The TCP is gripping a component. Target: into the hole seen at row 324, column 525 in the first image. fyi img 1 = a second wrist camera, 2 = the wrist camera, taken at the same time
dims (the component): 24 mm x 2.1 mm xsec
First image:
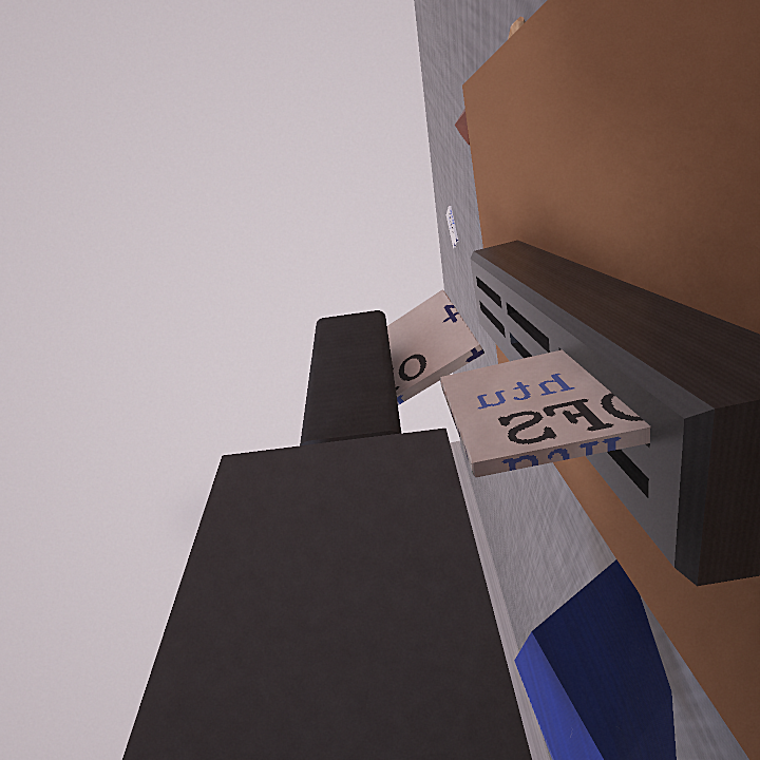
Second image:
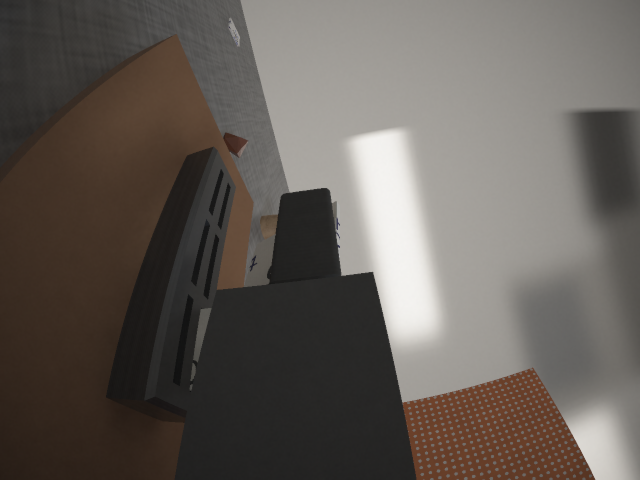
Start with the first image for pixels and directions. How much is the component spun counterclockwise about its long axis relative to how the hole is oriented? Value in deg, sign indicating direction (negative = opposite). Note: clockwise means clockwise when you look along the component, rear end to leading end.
-11
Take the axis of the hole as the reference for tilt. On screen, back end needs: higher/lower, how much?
Higher, 20°
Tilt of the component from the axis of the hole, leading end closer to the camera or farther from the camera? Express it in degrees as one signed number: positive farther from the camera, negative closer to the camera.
-7
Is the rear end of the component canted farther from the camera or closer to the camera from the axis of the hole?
Farther
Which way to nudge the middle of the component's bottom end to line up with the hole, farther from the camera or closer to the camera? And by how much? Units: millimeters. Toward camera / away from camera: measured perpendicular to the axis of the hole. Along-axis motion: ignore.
Farther, 2.9 mm
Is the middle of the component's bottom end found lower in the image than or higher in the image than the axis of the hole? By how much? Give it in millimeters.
Higher, 4.1 mm
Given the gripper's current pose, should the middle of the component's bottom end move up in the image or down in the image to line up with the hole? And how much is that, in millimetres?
Down, 4.1 mm
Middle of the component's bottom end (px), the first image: (461, 317)
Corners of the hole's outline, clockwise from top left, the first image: (505, 301), (548, 338), (549, 354), (507, 314)
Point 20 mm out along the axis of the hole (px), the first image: (423, 348)
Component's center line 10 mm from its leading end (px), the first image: (416, 346)
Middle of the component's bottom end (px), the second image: (251, 270)
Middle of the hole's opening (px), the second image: (211, 264)
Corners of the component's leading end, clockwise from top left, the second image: (256, 244), (260, 248), (245, 301), (240, 296)
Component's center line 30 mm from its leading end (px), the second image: (332, 229)
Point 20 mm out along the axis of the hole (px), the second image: (270, 252)
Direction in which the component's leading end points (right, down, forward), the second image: [-0.83, 0.41, 0.38]
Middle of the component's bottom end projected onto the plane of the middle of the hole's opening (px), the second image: (217, 276)
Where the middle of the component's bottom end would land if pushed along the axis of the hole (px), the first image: (525, 302)
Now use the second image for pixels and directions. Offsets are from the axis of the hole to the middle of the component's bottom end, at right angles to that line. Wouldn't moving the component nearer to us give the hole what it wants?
Yes
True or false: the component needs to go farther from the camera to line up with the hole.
False
